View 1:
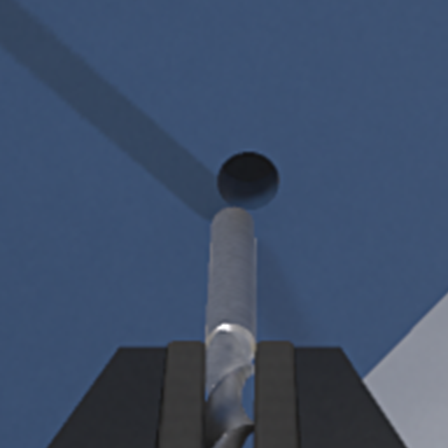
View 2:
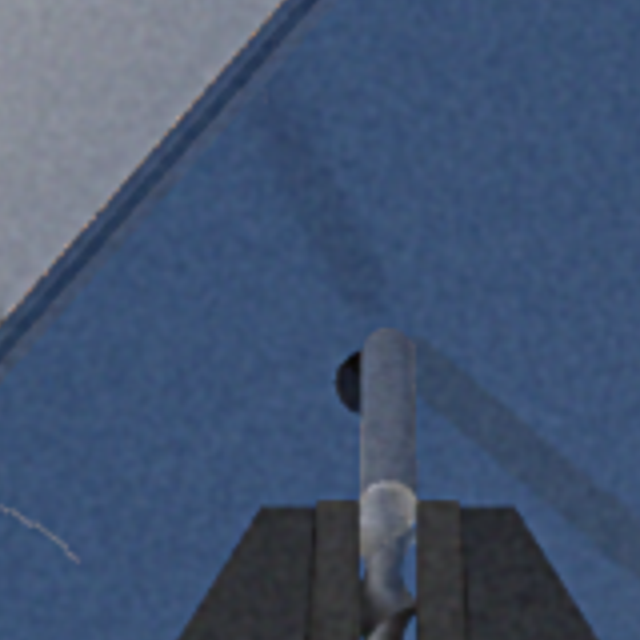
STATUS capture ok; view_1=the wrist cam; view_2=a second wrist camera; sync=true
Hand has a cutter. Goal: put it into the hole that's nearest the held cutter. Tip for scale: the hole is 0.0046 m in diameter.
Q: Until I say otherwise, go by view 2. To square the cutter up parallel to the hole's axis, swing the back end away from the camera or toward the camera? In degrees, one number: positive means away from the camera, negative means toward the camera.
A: -1

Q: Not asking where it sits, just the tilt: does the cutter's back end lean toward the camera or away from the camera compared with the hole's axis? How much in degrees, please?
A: away, 1°

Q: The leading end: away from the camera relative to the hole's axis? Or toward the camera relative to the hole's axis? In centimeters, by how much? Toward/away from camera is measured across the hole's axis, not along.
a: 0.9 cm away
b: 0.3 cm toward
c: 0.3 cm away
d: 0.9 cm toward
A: b

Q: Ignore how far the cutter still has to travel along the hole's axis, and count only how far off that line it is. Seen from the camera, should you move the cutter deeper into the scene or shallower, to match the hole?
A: Deeper

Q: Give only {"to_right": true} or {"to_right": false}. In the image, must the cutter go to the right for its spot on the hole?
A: {"to_right": false}
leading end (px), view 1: (233, 225)
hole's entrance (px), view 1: (248, 181)
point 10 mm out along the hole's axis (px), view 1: (248, 228)
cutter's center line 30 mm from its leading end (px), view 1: (229, 400)
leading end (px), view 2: (388, 349)
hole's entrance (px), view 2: (371, 382)
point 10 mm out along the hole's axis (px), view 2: (370, 447)
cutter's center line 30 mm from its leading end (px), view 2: (388, 574)
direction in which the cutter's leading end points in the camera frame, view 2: [0.00, -0.36, 0.93]
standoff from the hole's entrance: 0.2 cm
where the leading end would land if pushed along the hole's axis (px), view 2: (388, 339)
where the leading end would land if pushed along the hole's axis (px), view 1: (233, 217)
